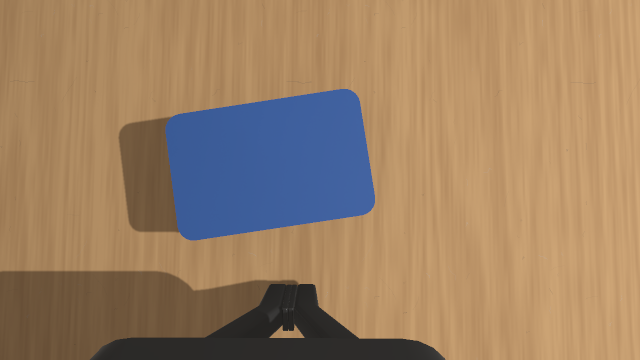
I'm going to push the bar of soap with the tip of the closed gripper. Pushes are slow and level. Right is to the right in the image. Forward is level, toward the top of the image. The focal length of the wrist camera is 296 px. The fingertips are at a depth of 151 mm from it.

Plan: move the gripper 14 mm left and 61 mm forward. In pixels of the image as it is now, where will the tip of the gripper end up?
[266, 174]

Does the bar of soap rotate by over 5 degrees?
Yes
